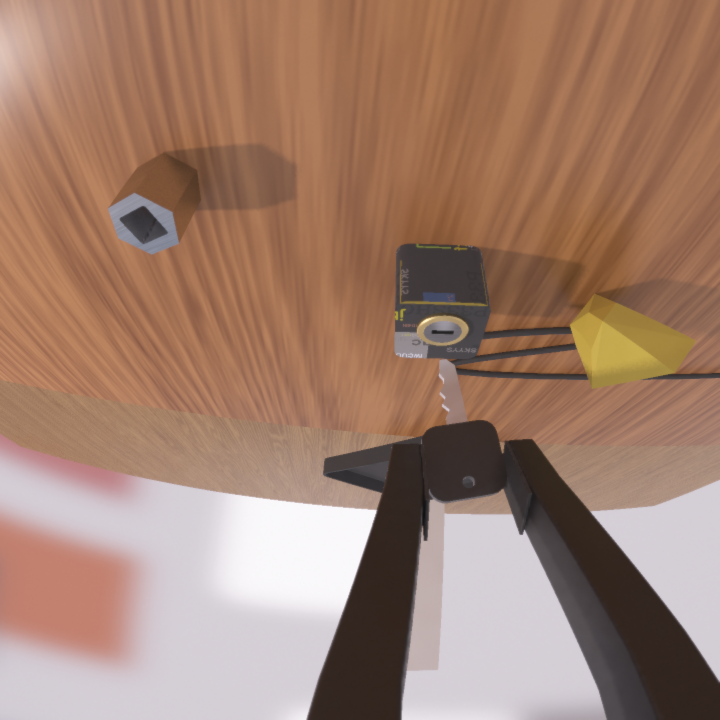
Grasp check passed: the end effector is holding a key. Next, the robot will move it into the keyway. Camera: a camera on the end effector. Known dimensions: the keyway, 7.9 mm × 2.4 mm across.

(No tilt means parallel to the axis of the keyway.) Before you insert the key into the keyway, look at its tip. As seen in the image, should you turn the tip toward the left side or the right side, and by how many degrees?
The right side, 9 degrees

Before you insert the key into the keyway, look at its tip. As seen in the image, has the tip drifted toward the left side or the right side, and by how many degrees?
The left side, 9 degrees

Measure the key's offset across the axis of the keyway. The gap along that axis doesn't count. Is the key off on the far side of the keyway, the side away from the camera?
Yes
